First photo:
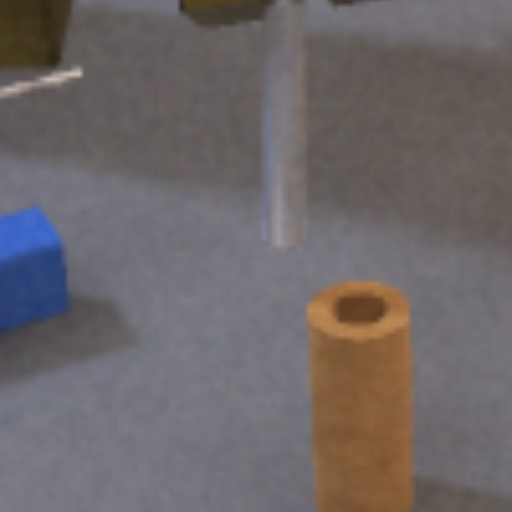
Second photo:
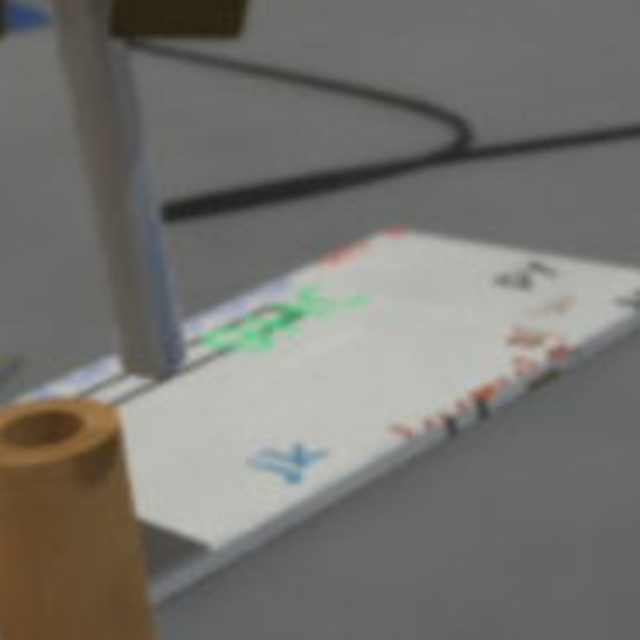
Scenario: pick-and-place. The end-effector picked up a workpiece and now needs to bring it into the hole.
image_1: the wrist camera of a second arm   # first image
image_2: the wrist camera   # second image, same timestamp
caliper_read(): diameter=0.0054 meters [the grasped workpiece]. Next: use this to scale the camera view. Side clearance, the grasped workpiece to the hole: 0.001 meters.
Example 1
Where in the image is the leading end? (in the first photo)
(282, 244)
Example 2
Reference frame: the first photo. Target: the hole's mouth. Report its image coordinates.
(359, 309)
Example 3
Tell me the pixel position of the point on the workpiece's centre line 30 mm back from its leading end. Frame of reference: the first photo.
(284, 25)
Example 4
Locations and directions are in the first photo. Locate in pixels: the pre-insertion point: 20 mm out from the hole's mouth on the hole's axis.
(355, 171)
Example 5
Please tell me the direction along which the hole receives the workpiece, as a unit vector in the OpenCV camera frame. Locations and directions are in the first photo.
[0.02, 0.93, 0.36]
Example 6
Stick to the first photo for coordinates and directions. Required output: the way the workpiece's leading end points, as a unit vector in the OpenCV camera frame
[-0.02, 0.97, 0.26]
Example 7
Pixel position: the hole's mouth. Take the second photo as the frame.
(40, 428)
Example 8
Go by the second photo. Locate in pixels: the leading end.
(155, 365)
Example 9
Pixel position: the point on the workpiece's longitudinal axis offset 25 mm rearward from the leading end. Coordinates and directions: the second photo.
(95, 64)
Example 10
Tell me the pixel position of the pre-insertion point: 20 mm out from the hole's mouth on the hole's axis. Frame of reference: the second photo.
(1, 192)
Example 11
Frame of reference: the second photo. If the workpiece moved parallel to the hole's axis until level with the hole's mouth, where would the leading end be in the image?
(167, 440)
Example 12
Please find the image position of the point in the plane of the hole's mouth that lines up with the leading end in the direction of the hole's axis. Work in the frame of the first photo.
(284, 284)
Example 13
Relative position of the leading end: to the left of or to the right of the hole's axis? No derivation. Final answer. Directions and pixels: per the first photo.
Left
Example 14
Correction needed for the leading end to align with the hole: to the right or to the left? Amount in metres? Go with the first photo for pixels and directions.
Right, 0.0096 m
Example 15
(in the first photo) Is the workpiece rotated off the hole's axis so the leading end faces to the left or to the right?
Left
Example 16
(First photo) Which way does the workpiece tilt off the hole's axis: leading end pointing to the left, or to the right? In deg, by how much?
Left, 3°
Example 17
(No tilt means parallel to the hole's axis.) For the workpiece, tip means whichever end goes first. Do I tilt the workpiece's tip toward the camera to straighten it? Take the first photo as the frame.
No.
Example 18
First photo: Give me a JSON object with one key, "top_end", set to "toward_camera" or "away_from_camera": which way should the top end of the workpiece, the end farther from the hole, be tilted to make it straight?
{"top_end": "toward_camera"}
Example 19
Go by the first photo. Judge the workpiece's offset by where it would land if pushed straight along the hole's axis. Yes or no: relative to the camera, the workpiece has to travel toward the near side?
Yes
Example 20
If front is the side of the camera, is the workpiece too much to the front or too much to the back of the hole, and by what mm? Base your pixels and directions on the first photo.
Too much to the back, 6.5 mm.
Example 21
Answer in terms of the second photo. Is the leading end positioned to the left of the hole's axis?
No
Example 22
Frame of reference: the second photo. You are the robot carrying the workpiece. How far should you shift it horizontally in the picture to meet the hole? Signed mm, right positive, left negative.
-9.9 mm
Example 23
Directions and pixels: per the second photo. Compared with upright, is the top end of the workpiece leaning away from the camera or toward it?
toward
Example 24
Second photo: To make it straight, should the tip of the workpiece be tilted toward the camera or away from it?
The tip should be tilted 6° toward the camera.
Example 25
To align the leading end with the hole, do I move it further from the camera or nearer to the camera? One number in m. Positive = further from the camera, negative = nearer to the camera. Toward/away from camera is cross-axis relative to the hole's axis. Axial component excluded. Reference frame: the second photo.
+0.0060
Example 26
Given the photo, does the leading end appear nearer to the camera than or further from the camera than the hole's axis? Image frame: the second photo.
Nearer
